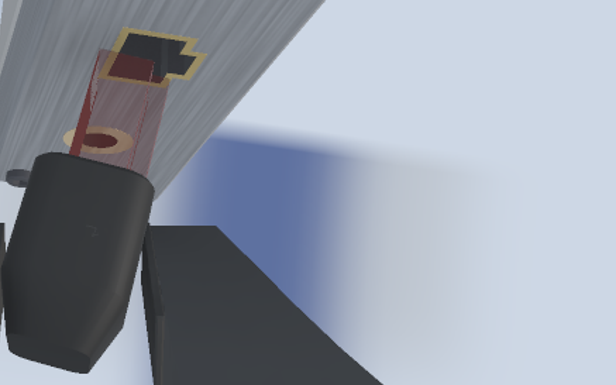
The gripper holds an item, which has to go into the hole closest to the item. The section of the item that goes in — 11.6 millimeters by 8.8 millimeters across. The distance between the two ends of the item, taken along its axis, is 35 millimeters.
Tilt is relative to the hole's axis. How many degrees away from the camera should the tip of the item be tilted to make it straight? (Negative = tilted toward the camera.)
-3°
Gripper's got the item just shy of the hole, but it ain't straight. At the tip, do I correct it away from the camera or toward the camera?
Toward
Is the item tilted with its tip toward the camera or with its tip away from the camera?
It's tilted 3° with its tip away from the camera.
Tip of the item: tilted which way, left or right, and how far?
11° to the right
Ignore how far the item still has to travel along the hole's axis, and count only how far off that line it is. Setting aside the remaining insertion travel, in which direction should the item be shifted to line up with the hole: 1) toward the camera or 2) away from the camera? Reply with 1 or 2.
2
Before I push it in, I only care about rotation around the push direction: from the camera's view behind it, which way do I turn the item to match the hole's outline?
Clockwise
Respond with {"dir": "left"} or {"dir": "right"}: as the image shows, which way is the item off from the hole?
{"dir": "left"}
